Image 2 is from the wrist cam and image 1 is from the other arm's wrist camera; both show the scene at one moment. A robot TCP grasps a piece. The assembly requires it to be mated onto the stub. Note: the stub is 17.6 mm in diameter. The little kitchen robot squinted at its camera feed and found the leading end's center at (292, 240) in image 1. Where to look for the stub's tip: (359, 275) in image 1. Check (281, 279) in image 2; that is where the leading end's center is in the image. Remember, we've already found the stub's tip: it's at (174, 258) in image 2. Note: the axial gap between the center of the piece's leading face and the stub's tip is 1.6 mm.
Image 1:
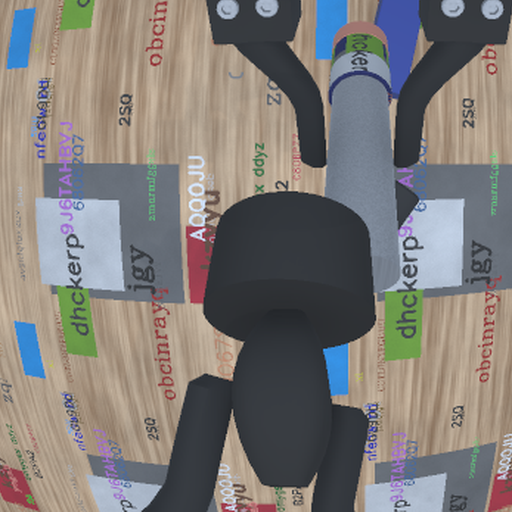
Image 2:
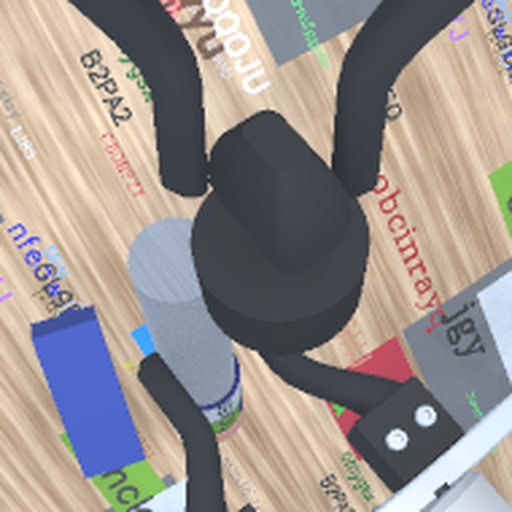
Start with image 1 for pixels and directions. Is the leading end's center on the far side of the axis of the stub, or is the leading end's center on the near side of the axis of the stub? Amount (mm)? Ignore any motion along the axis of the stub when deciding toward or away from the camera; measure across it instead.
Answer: near side, 14.6 mm
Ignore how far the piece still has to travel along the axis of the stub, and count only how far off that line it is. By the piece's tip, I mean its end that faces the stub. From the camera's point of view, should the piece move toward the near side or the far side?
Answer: Toward the far side.
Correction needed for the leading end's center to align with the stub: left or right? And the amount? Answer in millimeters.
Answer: right, 13.6 mm
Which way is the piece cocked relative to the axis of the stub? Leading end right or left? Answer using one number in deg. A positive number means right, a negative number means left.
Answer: -3
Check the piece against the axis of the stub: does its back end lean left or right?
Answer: right
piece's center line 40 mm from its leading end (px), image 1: (285, 463)
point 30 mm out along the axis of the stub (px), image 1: (359, 412)
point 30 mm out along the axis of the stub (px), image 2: (155, 166)
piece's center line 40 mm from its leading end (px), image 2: (276, 156)
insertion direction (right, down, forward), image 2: [0.00, 0.54, 0.84]
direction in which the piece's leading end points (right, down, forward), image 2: [0.03, 0.51, 0.86]
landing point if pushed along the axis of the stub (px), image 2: (281, 283)
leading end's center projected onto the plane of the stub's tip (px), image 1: (293, 233)
